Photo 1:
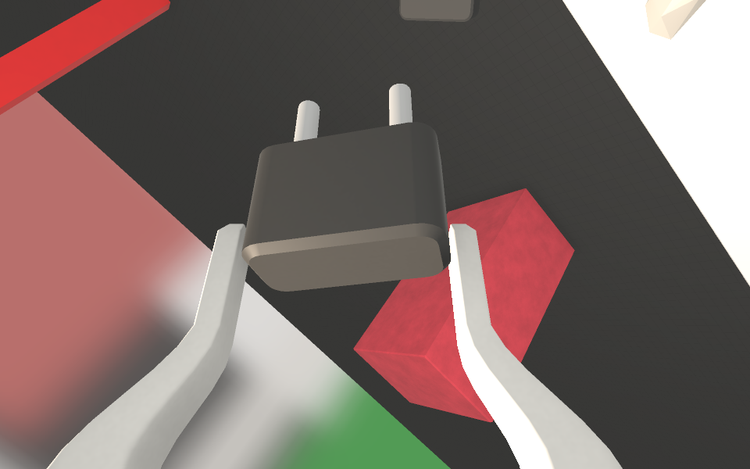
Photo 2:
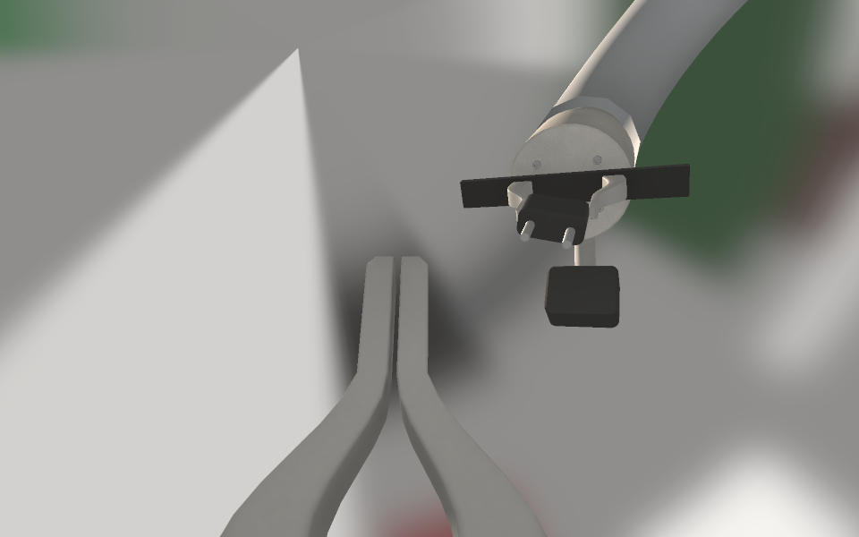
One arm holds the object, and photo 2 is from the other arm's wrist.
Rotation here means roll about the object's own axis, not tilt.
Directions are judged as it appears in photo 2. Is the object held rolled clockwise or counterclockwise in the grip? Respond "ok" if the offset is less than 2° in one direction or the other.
clockwise
